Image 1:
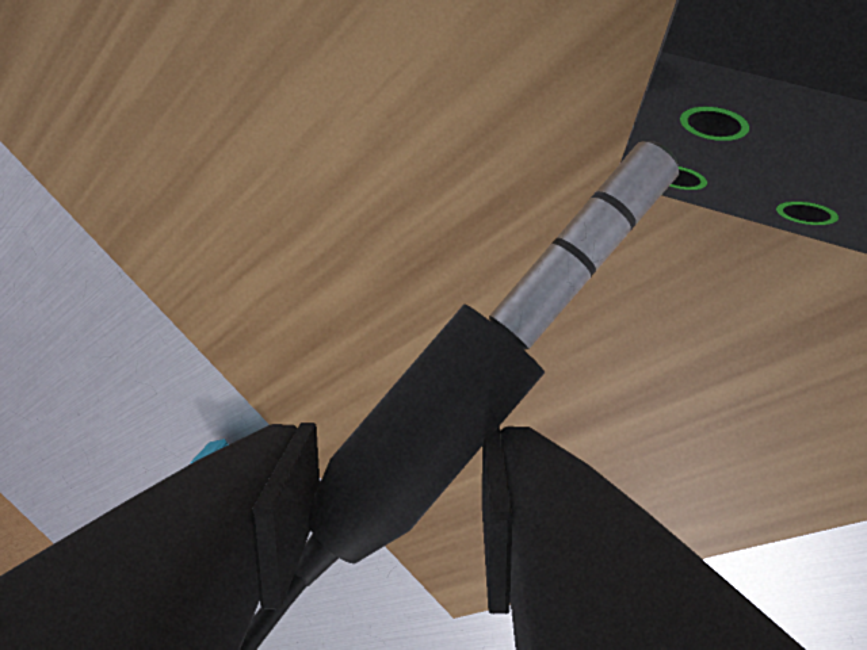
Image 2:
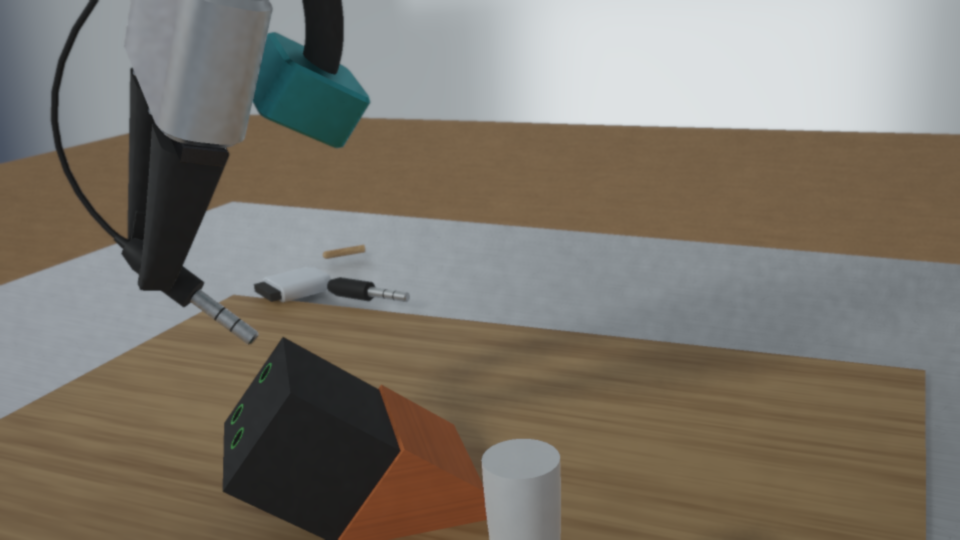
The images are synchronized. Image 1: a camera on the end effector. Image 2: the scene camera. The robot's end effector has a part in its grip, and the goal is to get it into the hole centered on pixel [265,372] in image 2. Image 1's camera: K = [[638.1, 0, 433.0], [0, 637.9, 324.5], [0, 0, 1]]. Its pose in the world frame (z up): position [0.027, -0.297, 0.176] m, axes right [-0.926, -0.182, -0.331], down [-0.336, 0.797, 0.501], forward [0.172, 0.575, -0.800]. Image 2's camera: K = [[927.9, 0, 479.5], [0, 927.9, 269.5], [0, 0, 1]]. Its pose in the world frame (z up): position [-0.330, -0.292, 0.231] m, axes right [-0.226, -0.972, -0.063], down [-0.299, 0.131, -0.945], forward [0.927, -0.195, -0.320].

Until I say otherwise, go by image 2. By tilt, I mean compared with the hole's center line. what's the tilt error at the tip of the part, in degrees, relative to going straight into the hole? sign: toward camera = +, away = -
+20°
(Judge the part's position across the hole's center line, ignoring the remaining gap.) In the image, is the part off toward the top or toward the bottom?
Top
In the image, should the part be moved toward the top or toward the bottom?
Bottom
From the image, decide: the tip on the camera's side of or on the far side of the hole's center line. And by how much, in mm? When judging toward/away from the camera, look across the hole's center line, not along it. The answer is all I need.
far side, 3 mm
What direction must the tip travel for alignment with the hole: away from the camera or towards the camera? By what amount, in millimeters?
towards, 3 mm
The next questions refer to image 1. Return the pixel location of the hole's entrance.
[714, 123]
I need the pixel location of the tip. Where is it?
[661, 154]
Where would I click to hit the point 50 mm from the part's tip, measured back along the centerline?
[396, 463]
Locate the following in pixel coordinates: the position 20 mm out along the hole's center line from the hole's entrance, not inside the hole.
[667, 261]
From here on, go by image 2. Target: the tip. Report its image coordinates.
[254, 339]
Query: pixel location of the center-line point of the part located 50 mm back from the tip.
[152, 264]
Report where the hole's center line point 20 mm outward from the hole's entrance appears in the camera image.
[220, 349]
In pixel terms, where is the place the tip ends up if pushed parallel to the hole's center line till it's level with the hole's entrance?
[275, 351]
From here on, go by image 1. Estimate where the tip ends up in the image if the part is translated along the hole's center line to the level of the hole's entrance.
[685, 83]
